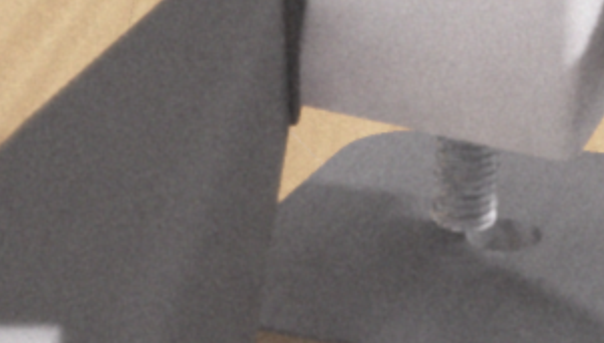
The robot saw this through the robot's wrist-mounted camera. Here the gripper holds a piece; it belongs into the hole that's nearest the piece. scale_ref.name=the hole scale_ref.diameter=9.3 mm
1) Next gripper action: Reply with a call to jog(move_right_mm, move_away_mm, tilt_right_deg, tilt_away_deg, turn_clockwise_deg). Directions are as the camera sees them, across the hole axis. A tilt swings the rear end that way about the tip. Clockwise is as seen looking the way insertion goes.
jog(5.1, 0.0, -4, 4, 0)
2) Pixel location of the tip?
(463, 217)
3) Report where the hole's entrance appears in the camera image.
(504, 234)
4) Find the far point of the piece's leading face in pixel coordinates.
(463, 202)
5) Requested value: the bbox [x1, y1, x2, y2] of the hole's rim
[466, 218, 542, 251]
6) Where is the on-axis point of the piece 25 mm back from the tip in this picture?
(478, 23)
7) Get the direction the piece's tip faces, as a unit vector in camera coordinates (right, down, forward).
[-0.07, 0.97, 0.25]
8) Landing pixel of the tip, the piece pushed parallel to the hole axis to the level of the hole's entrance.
(462, 234)
